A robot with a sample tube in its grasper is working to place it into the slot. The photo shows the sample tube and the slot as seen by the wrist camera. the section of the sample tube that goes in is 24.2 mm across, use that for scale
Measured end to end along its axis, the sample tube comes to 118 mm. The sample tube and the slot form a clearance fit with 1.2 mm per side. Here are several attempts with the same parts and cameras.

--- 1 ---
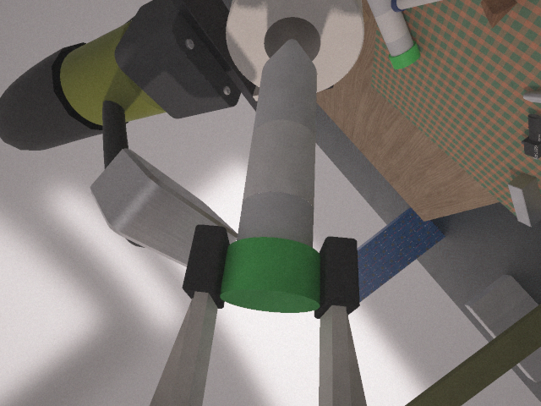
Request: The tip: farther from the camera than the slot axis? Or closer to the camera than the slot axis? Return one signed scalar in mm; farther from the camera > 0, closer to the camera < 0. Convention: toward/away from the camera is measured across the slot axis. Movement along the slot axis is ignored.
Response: 0.0
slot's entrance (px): [292, 44]
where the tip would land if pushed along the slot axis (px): [292, 44]

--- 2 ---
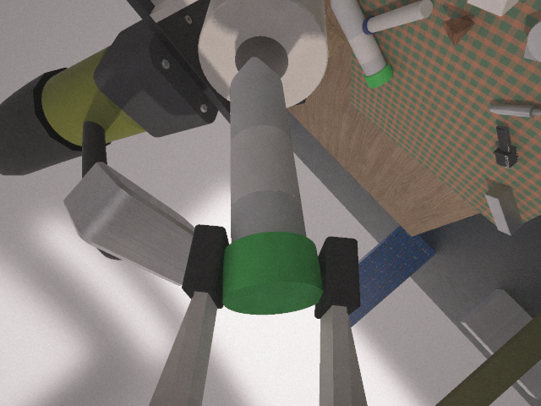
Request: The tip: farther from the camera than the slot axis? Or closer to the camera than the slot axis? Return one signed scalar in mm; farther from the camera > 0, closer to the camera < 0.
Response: 0.5
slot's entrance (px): [261, 62]
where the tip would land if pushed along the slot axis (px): [254, 61]

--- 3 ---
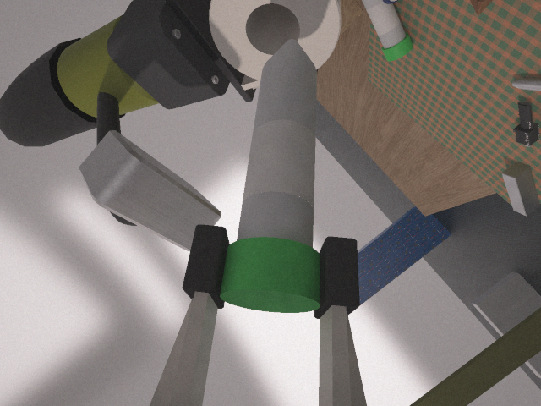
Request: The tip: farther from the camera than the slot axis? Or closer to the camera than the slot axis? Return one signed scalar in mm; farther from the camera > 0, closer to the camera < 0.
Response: -1.2
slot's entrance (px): [272, 31]
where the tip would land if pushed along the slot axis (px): [293, 31]

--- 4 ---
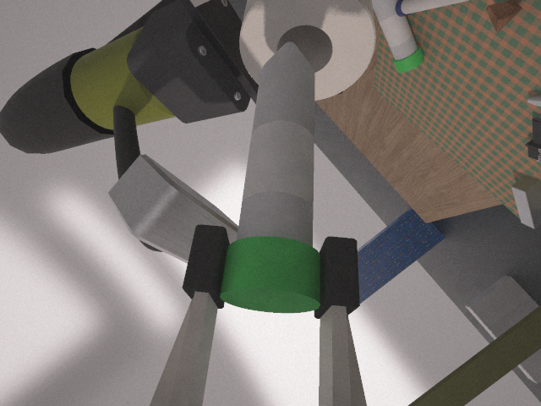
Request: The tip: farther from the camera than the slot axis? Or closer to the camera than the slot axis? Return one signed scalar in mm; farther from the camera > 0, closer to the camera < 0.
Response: -2.0
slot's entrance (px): [304, 51]
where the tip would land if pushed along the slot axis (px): [289, 47]

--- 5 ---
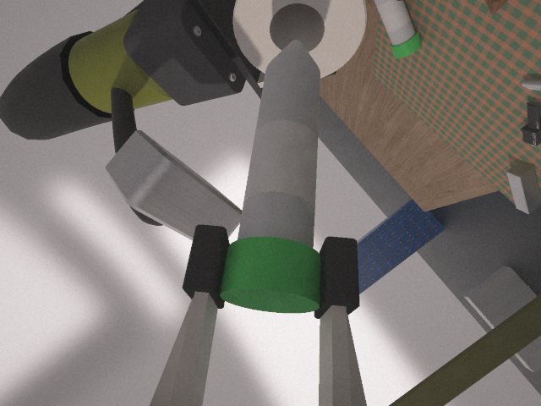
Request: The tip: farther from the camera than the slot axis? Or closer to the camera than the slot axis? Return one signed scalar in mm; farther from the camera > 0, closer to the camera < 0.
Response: 0.1
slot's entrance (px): [296, 30]
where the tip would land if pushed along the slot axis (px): [297, 31]

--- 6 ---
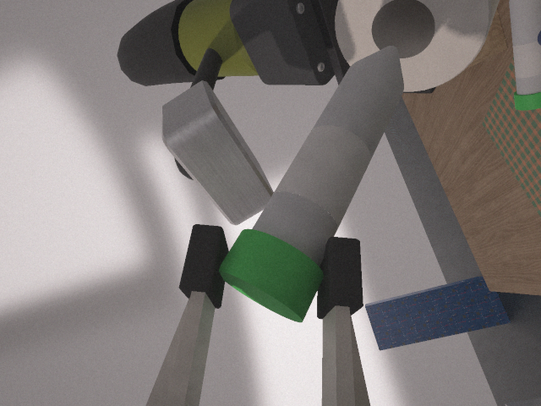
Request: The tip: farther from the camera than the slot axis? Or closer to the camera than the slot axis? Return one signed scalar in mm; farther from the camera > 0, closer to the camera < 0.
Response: 4.1
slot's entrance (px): [401, 30]
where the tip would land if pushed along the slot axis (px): [398, 39]

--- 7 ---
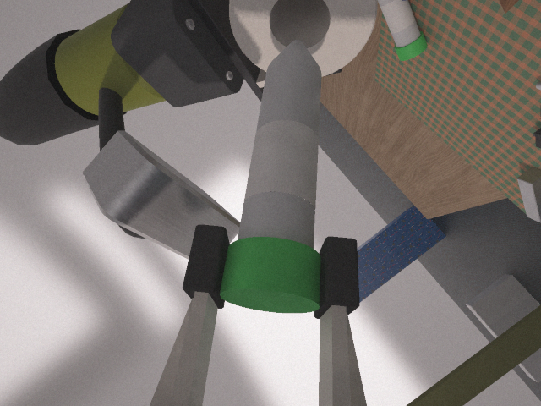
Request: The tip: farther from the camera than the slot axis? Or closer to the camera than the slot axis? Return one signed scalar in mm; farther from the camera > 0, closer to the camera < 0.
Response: 11.2
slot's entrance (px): [299, 22]
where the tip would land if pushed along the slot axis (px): [297, 45]

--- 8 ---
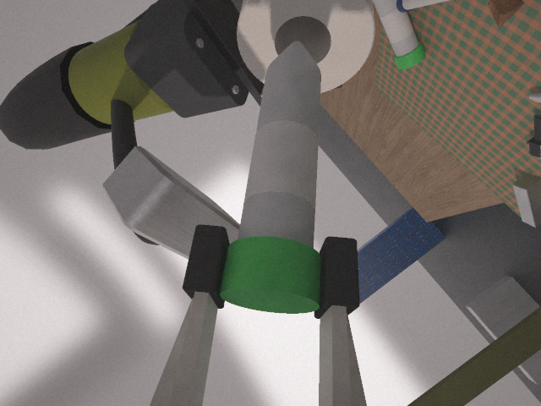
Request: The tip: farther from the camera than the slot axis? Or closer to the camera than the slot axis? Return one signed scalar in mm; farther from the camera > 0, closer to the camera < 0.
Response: 0.6
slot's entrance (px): [302, 43]
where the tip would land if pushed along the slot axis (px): [296, 44]
